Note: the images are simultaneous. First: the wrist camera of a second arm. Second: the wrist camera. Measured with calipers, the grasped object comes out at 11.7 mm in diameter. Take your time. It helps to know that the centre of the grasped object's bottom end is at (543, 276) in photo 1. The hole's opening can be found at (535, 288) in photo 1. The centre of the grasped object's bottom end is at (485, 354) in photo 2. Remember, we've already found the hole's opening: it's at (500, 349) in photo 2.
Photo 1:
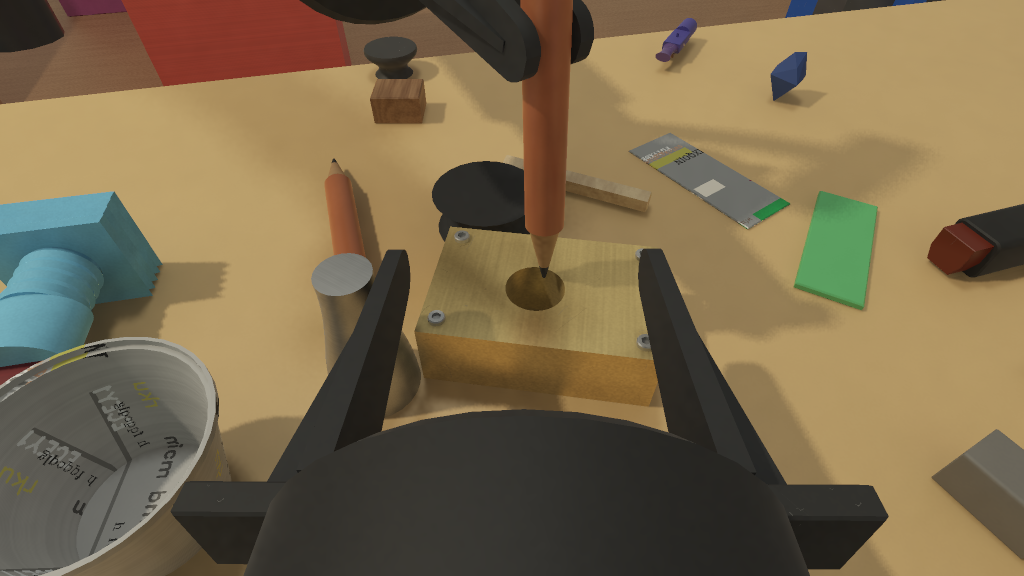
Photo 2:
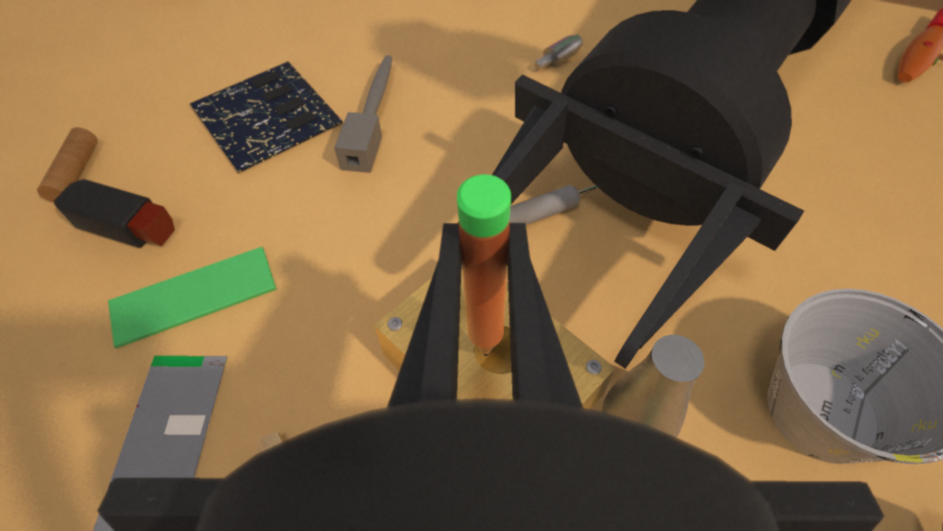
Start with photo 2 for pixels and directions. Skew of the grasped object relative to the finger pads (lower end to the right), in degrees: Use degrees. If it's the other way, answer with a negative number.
0
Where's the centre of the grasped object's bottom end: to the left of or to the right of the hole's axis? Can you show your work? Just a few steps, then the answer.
Lower end at (485, 354), hole at (500, 349)
Gap along the axis ≈ 0.2 mm
Pushed straight in, it lands at (485, 355)
Its miss has a component of 14.6 px to the left
Scale that way ≈ 2.82 px/mm
Offset = 14.6 / 2.82 = 5.2 mm
Final answer: left
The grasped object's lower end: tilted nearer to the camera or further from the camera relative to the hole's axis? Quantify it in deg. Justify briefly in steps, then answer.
Lower end at (485, 354)
50 mm back along its center line: (484, 290)
If it were straight, that would be at (486, 277)
The difference has a component of 12.1 px nearer to the camera
At about 3.0 px/mm, that's 12.1 / 3.0 = 4.0 mm
Its tail end leans asin(4.0 / 50) = 5° that way, so its lower end points further from the camera
Final answer: 5° further
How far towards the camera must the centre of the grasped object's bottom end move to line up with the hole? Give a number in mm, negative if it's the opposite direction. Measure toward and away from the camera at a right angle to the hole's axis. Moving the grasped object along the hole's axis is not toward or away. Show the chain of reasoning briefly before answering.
Photo 2: lower end at (485, 354), hole at (500, 349)
Photo 1: lower end at (543, 276), hole at (535, 288)
Let g be the gap along the axis, d the offset away from photo 2's camera, and s the offset to the right in photo 2
s ≈ -5.2 mm
In photo 2 it looks -2.3 mm out along the axis: 0.44 g + 0.9 d + 0.02 s = -2.3
In photo 1 it looks 3.8 mm out along the axis: 0.68 g - 0.58 d - 0.44 s = 3.8
Solving: g = 0.1 mm, d = -2.5 mm
Final answer: -2.5
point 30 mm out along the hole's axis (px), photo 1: (539, 214)
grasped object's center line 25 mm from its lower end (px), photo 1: (544, 213)
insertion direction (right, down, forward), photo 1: [0.00, 0.68, 0.73]
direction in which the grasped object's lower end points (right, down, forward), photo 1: [0.03, 0.73, 0.68]
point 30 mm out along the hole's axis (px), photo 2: (503, 306)
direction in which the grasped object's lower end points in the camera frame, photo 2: [0.03, 0.49, 0.87]
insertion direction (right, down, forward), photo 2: [0.01, 0.56, 0.83]
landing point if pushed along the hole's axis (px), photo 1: (543, 277)
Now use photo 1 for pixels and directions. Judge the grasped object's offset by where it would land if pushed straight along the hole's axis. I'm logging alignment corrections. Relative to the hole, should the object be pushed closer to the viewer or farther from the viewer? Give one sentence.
It should be pushed closer to the viewer.
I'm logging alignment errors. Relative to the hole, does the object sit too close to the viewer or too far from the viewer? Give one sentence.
It sits too far from the viewer.
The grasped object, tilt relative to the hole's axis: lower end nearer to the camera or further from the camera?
nearer
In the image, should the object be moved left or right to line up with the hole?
Left
